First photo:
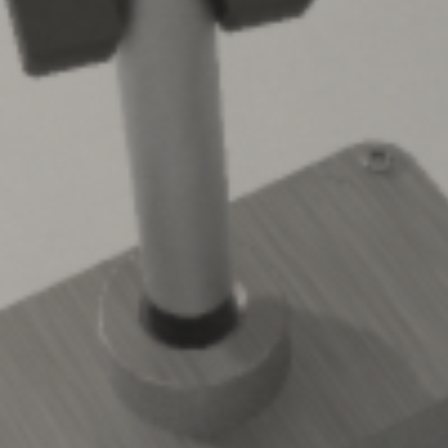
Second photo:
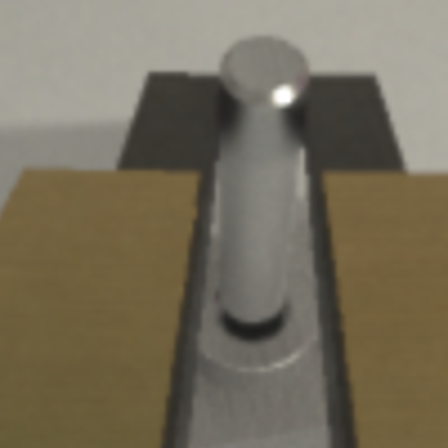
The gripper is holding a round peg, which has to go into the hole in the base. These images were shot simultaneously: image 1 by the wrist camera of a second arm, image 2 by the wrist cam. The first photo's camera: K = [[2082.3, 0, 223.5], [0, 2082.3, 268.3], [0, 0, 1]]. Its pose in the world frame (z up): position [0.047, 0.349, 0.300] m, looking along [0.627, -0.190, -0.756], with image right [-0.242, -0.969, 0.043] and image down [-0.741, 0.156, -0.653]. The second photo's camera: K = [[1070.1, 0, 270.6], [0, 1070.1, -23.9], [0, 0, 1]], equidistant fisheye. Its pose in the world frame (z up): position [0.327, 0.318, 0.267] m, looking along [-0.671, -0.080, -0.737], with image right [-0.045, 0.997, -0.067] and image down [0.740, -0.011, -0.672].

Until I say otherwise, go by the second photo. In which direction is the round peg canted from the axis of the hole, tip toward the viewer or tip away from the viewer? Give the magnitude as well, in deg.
0 deg
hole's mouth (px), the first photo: [192, 307]
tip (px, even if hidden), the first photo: [190, 285]
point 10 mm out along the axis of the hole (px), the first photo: [187, 265]
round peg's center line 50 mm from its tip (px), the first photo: [165, 44]
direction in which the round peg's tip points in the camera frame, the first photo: [0.05, 0.61, 0.79]
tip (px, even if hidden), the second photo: [252, 296]
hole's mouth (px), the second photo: [251, 308]
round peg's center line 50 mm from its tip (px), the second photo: [259, 158]
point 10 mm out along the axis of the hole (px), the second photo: [253, 286]
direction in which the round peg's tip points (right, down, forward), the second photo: [-0.04, 0.69, 0.72]
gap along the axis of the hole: 5.6 mm
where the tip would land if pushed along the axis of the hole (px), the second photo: [251, 308]
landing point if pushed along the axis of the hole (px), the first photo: [193, 308]
